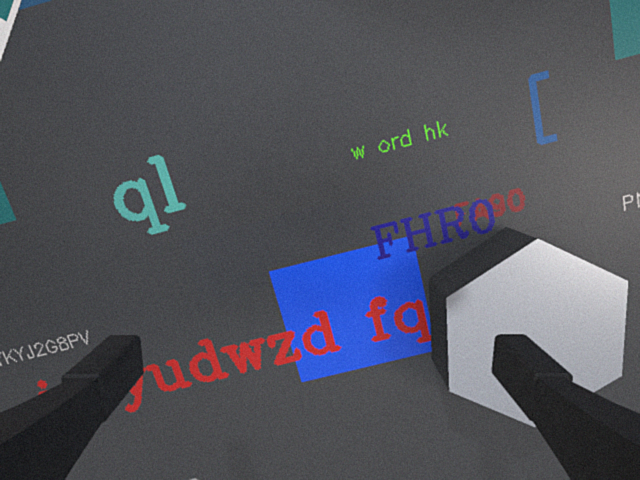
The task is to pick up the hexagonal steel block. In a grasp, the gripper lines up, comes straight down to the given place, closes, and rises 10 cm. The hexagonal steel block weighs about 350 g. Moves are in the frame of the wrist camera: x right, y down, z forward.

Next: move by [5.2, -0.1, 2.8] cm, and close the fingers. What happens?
It's held firmly, and lifts cleanly.
